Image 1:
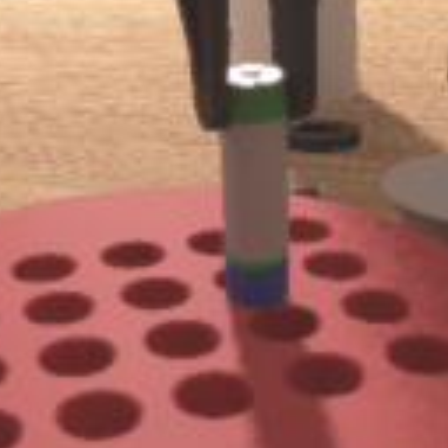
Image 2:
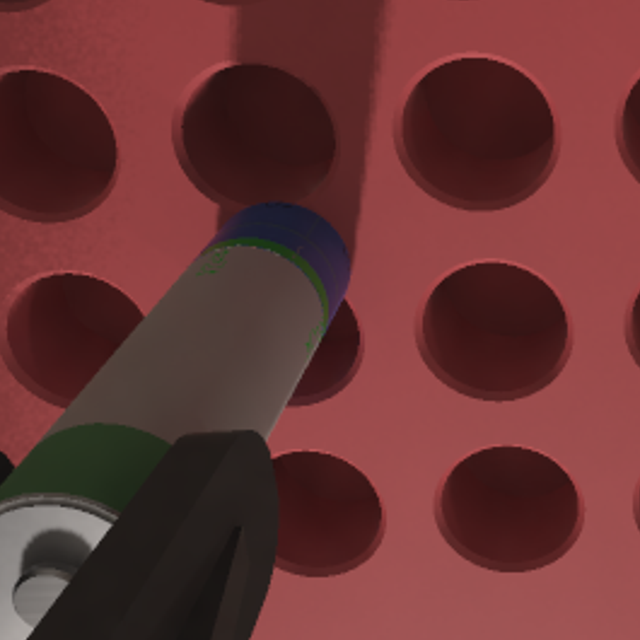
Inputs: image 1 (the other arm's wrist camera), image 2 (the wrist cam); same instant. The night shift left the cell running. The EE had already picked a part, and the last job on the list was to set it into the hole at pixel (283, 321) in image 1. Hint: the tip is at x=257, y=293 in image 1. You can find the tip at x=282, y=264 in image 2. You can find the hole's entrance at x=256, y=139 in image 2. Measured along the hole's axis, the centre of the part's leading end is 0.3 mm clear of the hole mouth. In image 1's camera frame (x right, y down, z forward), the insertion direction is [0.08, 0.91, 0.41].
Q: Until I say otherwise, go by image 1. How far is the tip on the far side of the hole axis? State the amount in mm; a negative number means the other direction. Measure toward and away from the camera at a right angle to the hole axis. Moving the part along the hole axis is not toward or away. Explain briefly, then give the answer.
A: Image 1: tip at x=257, y=293, hole at x=283, y=321
Image 2: tip at x=282, y=264, hole at x=256, y=139
Let g be the gap along the axis, d the offset away from image 1's camera, and s the offset to the right in image 1
s ≈ -5.8 mm
In image 1 it looks 6.1 mm out along the axis: 0.88 g + 0.47 d + 0.01 s = 6.1
In image 2 it looks 7.7 mm out along the axis: 0.46 g + 0.79 d + 0.4 s = 7.7
Solving: g = 0.3 mm, d = 12.5 mm
So: 12.5
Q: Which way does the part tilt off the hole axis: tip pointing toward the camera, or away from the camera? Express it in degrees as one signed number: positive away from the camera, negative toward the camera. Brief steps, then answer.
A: If it were straight, the part would be seen about 63° from end-on
It's seen about 62° from end-on
Its rear end leans 63 - 62 = 1° toward the camera, so its tip points away from the camera
So: 1
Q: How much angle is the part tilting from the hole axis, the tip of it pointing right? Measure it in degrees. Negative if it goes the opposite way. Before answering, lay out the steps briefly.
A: Tip at x=257, y=293
50 mm back along its center line: x=251, y=74
If it were straight, that would be at x=255, y=73
The difference has a component of 4.2 px left
At about 4.86 px/mm, that's 4.2 / 4.86 = 0.9 mm
Its rear end leans asin(0.9 / 50) = 1° that way, so its tip points right
So: 1
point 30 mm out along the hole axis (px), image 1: x=285, y=187
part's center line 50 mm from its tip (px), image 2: x=59, y=590
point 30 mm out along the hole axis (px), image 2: x=127, y=270
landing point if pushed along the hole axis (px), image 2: x=283, y=262
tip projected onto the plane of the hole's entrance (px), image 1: x=257, y=295
